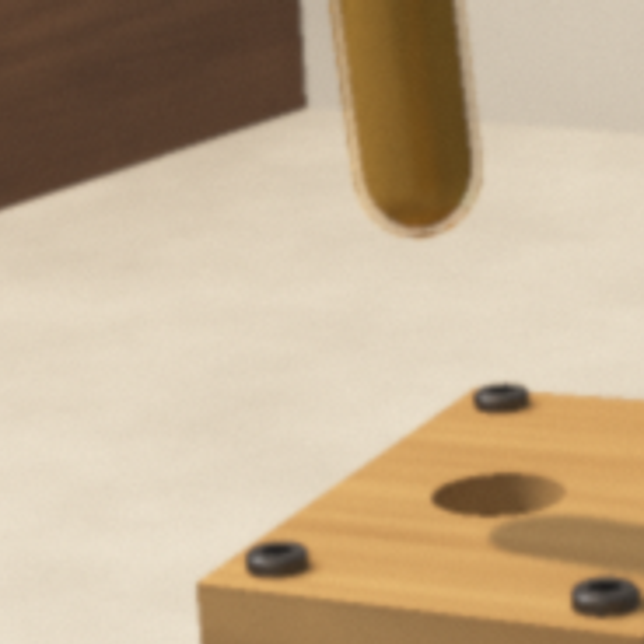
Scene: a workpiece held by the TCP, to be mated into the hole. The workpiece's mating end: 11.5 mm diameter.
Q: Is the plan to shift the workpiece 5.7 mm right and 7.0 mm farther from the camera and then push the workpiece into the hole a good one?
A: Not yet. Tilt the workpiece's upper end 5 degrees right, pivoting on its tip. Then make that move, and guide it straight in.

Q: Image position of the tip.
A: x=425, y=235

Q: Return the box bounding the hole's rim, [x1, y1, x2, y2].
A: [430, 473, 566, 517]

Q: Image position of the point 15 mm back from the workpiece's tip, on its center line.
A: x=404, y=64

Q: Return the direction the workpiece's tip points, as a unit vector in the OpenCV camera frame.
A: [0.17, 0.89, 0.42]

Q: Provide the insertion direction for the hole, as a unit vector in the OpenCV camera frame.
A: [0.09, 0.90, 0.43]

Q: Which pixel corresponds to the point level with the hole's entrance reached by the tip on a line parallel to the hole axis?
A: x=437, y=522

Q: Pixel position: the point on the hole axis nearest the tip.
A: x=489, y=212

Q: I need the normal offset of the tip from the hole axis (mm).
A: 9.0 mm
